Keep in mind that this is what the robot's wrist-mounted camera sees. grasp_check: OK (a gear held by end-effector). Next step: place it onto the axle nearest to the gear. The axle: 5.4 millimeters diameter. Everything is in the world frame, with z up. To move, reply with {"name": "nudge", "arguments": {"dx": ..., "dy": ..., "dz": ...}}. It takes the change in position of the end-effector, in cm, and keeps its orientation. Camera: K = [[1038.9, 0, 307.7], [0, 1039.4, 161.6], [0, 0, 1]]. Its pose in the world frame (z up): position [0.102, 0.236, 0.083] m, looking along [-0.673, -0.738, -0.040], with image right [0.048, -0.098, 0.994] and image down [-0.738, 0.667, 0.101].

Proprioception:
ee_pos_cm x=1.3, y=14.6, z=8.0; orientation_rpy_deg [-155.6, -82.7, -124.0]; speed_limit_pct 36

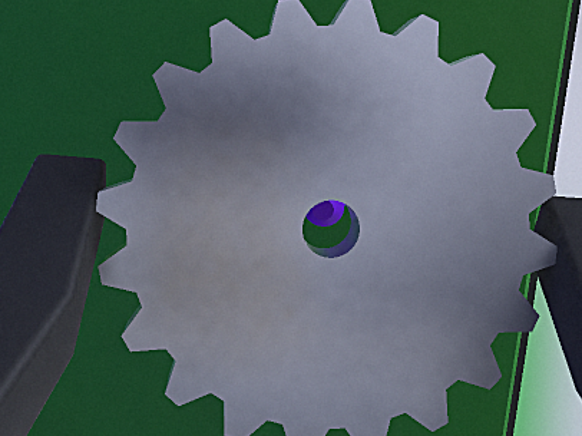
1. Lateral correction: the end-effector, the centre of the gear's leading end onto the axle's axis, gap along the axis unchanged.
{"name": "nudge", "arguments": {"dx": -0.1, "dy": 0.0, "dz": 0.0}}

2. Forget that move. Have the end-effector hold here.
{"name": "nudge", "arguments": {"dx": 0.0, "dy": 0.0, "dz": 0.0}}
